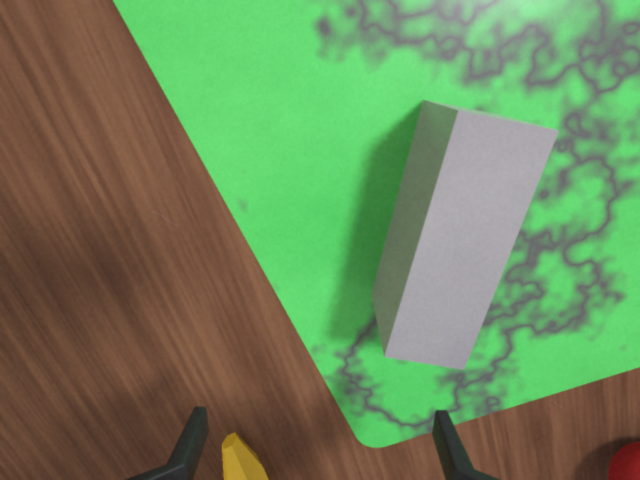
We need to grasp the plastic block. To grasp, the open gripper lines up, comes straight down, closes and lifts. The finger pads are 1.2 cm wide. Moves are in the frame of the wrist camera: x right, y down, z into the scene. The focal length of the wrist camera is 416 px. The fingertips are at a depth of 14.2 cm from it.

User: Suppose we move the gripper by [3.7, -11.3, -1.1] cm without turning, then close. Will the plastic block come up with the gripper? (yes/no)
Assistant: no
